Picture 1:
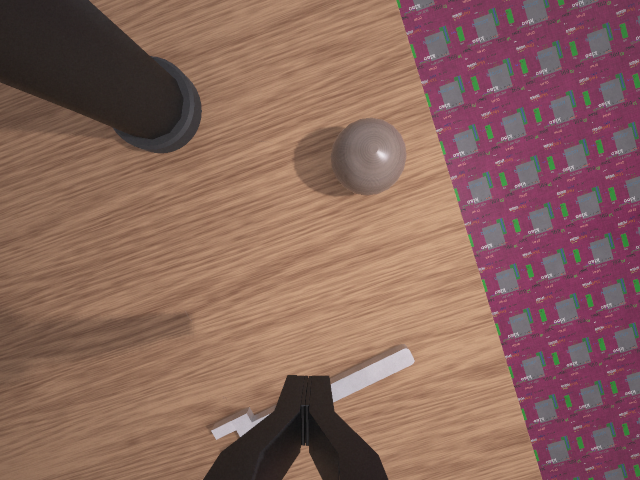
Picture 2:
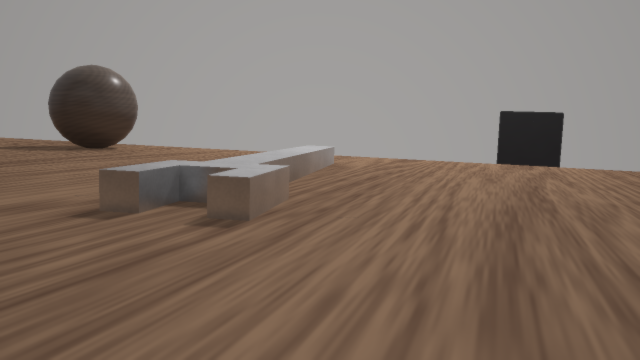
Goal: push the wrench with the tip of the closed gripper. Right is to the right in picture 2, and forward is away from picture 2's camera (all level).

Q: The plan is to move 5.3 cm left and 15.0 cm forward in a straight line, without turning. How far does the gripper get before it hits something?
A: All the way
